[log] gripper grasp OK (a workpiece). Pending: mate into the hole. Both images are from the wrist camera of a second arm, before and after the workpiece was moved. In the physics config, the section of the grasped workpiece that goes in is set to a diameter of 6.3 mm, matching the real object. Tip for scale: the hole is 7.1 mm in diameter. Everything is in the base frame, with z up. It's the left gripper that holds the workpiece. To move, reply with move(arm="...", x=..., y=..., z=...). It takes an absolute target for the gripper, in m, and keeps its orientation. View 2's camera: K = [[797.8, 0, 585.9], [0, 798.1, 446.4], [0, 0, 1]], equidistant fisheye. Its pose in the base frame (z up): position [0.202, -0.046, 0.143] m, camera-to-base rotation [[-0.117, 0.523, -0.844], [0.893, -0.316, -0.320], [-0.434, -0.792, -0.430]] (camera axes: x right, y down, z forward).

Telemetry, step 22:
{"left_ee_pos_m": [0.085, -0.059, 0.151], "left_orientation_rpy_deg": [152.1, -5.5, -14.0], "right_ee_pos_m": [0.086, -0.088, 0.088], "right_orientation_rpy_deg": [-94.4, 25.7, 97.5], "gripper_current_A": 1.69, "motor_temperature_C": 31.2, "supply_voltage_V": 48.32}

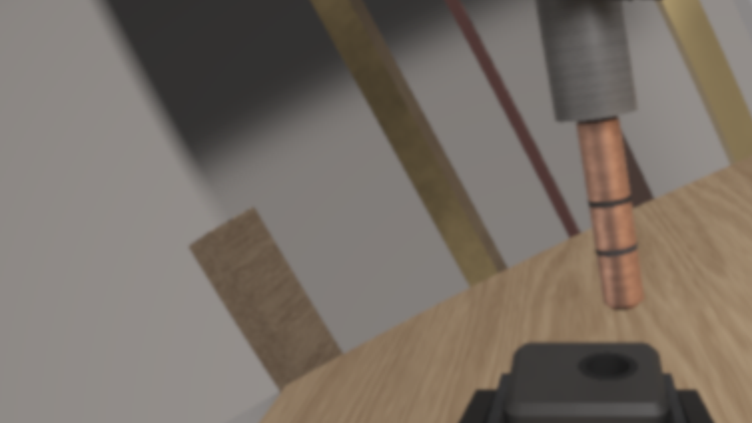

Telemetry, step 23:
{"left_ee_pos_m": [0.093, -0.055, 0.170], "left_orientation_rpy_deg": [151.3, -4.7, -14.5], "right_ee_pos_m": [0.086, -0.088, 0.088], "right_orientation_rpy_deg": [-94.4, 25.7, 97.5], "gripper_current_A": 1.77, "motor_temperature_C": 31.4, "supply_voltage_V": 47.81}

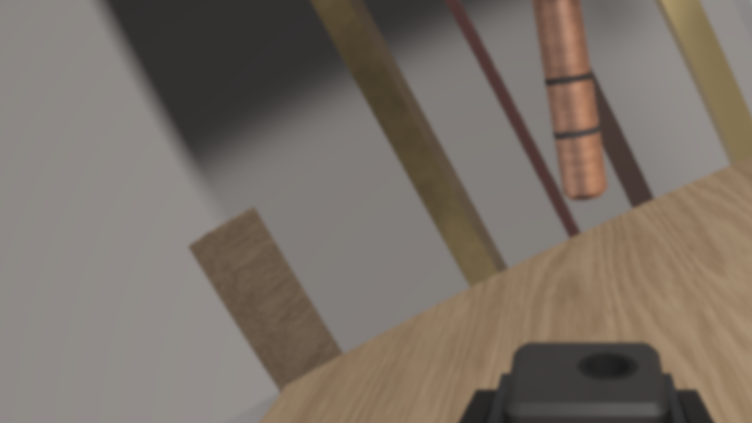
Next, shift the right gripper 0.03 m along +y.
move(arm="right", x=0.086, y=-0.058, z=0.088)
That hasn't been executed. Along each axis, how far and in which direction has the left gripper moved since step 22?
[0.008, 0.004, 0.019]
